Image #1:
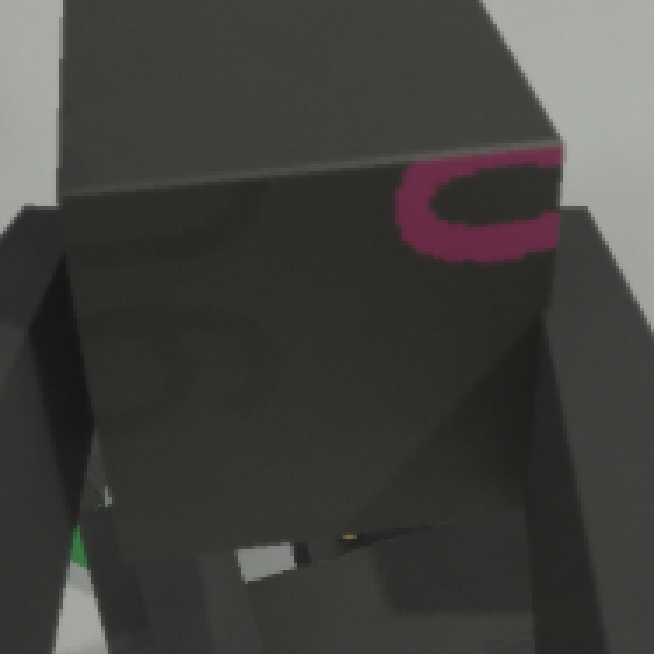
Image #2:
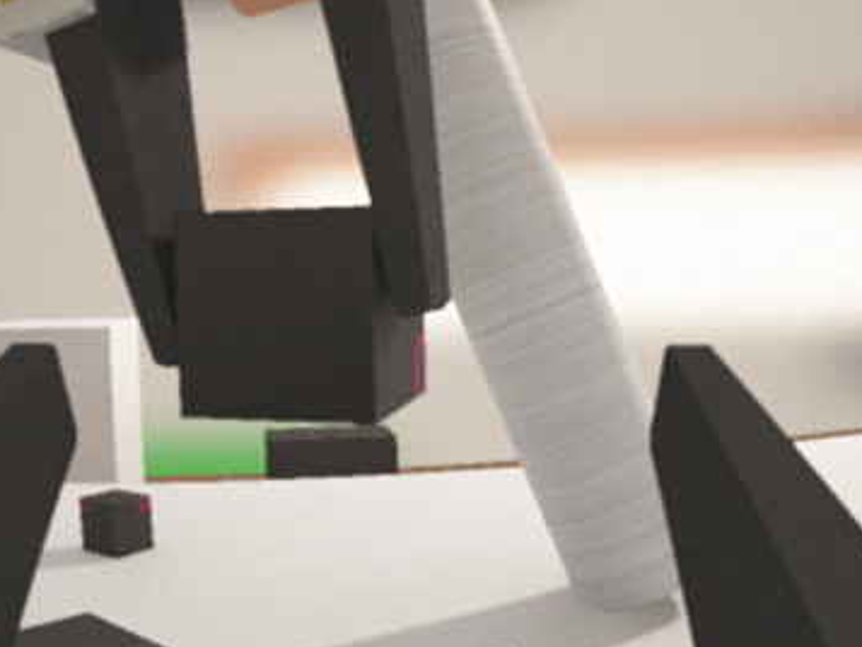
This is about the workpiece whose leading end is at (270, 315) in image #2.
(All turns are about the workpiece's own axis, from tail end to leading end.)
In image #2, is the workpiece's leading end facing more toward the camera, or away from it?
toward
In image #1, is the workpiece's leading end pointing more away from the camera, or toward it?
away
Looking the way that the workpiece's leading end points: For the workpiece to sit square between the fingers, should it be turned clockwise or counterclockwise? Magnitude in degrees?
11° clockwise
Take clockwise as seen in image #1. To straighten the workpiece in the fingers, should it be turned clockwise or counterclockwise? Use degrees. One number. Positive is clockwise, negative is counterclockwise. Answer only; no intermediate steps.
11
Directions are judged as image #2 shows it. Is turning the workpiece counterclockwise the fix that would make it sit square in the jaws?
yes
